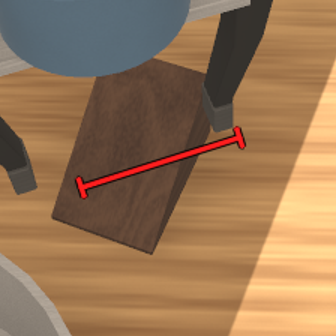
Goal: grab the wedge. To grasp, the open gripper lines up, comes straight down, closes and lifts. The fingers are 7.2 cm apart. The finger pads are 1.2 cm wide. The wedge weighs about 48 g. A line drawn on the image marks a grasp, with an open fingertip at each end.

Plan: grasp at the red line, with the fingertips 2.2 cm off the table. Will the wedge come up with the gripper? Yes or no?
No
